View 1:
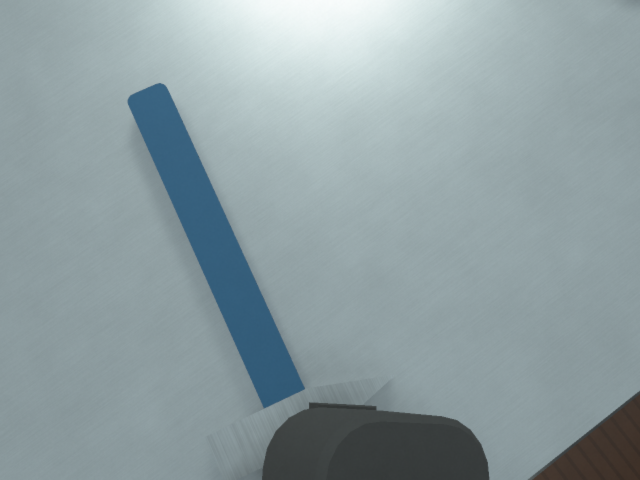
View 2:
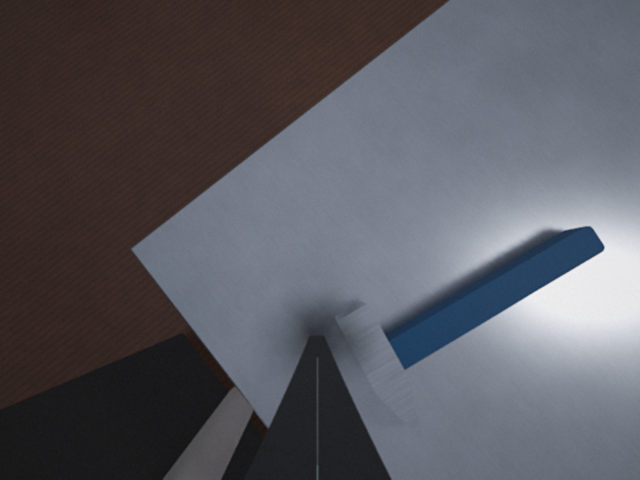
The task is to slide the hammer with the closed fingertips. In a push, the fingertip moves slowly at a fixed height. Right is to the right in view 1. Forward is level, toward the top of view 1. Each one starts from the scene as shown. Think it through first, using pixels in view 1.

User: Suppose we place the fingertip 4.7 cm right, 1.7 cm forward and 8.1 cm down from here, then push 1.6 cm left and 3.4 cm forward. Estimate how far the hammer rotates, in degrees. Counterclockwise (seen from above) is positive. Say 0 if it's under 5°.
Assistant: Center of mass: [280, 404]
Path: [312, 479] to [283, 414]
Looking along the push, its line passes 0.1 cm left of the center of mass.
That leaves almost no lever to turn it.
Answer: 0

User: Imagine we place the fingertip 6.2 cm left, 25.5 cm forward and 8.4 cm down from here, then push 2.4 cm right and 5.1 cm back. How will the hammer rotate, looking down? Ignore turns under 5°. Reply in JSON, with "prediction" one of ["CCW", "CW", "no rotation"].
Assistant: Center of mass: [280, 404]
Path: [127, 57] to [165, 141]
Looking along the push, its line passes 0.1 cm left of the center of mass.
That leaves almost no lever to turn it.
Answer: {"prediction": "no rotation"}

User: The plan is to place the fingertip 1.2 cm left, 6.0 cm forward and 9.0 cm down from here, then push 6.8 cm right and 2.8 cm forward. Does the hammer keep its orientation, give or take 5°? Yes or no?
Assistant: Center of mass: [280, 404]
Path: [206, 395] to [330, 345]
Looking along the push, its line passes 1.9 cm left of the center of mass.
Pushing on the left turns it clockwise.
Answer: No

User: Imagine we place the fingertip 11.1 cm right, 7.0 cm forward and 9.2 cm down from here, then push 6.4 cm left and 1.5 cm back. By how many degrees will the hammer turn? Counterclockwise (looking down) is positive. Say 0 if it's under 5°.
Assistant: Center of mass: [280, 404]
Path: [428, 377] to [312, 404]
Looking along the push, its line passes 0.4 cm left of the center of mass.
The fingertip meets that side 61° from head-on, so it slides along it, and the force ends up right of the center of mass.
That turns it counterclockwise.
Answer: 18

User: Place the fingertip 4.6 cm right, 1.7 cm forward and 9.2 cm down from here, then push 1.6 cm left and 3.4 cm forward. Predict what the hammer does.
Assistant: Center of mass: [280, 404]
Path: [311, 475] to [282, 411]
Looking along the push, its line passes 0.1 cm left of the center of mass.
That leaves almost no lever to turn it.
Answer: It slides along with almost no turn.
